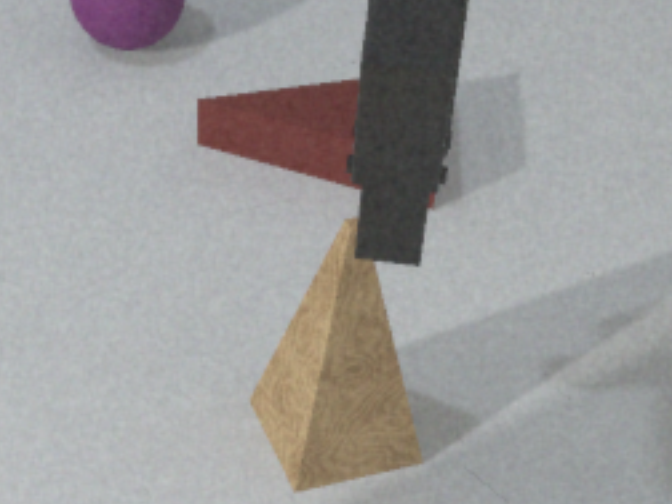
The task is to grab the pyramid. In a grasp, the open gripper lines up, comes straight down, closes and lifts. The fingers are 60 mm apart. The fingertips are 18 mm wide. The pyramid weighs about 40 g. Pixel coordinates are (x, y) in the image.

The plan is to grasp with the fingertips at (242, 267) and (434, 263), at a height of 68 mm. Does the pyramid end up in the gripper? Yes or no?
Yes
